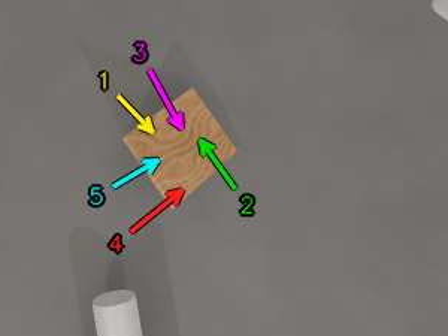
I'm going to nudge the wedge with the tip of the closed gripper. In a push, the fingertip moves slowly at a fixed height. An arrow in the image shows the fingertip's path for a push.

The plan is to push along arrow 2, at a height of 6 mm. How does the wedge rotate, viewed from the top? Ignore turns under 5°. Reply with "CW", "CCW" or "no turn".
CCW
